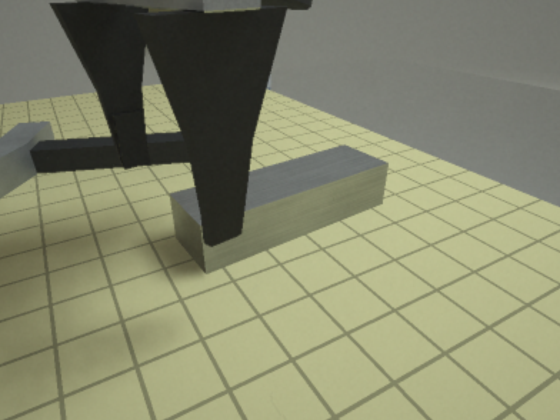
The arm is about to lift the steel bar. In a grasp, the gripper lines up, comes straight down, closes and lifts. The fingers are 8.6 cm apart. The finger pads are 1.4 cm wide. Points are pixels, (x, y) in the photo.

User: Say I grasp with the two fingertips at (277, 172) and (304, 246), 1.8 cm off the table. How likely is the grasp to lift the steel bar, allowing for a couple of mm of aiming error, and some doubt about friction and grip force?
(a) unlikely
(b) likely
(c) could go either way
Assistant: c
